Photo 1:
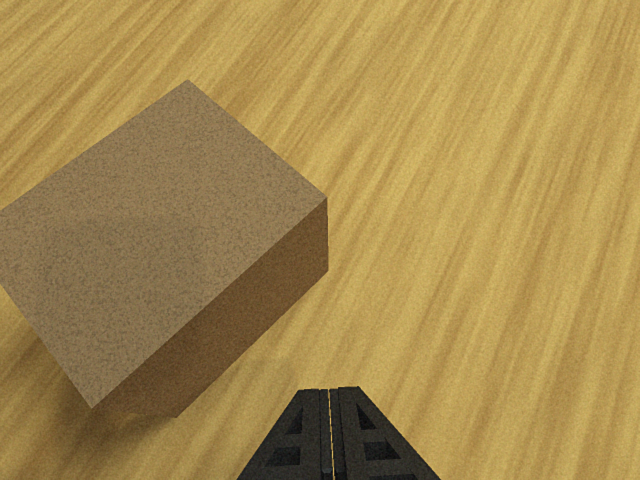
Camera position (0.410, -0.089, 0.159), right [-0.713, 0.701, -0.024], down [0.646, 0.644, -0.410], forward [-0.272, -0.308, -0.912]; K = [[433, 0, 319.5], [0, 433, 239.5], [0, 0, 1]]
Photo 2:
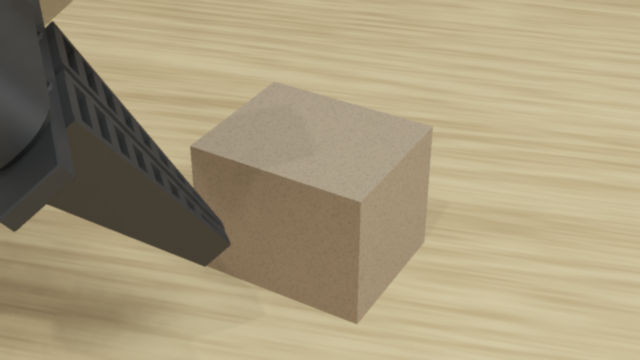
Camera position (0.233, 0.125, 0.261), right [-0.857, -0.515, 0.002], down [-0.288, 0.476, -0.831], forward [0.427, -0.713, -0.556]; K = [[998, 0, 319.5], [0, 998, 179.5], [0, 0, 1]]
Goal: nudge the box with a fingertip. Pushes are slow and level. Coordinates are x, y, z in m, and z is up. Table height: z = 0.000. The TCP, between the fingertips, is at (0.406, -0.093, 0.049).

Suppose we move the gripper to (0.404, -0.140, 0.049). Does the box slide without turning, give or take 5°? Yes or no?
Yes
